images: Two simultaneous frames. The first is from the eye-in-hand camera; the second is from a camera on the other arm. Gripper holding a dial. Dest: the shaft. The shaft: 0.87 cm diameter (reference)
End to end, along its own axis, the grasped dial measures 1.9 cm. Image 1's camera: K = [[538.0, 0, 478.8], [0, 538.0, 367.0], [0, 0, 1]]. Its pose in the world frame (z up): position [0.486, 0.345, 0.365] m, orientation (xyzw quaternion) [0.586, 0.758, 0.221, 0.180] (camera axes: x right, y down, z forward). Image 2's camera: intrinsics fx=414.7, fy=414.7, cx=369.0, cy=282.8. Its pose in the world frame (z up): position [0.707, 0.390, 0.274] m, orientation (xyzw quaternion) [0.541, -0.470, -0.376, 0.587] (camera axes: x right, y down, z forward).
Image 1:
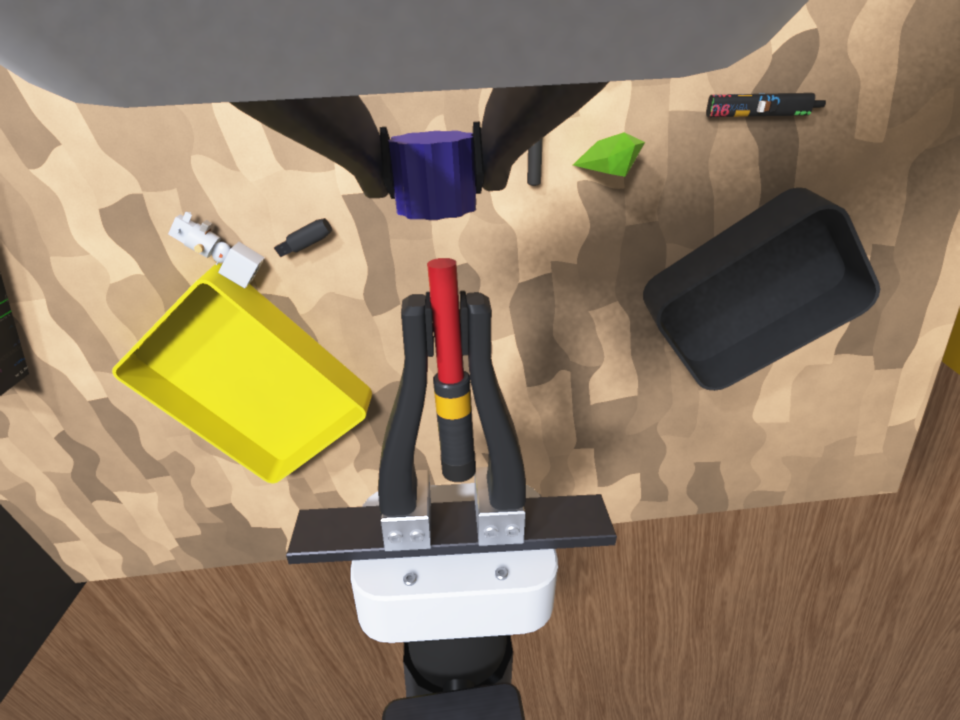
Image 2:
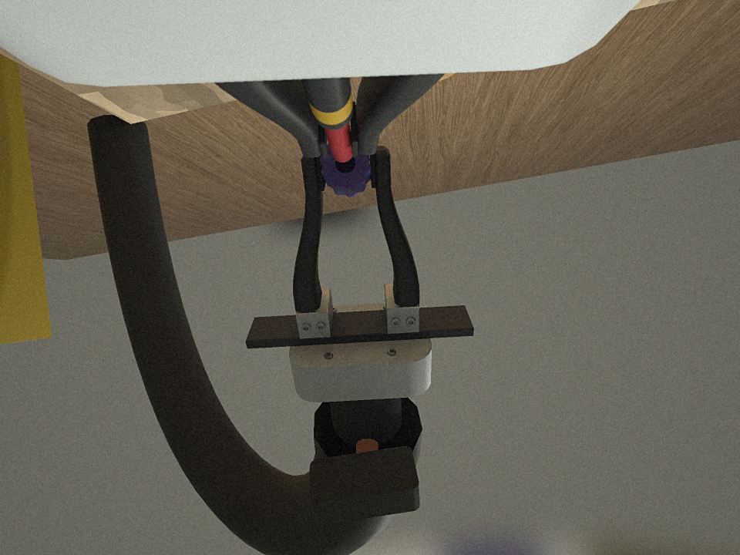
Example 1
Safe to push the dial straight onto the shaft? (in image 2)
Yes. It's lined up and straight, so slide it straight on.
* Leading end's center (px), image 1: [437, 209]
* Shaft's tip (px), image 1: [441, 262]
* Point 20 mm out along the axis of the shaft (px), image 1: [435, 193]
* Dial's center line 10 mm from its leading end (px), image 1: [434, 171]
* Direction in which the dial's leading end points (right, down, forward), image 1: [0.04, 0.85, 0.52]
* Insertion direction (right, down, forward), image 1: [0.04, 0.85, 0.52]
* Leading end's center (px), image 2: [345, 162]
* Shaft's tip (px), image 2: [342, 151]
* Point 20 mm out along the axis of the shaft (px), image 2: [345, 165]
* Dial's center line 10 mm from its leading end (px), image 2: [346, 169]
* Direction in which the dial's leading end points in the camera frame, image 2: [-0.01, 0.01, -1.00]
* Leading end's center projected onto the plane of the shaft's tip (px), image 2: [342, 151]
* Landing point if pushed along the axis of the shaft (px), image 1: [441, 262]
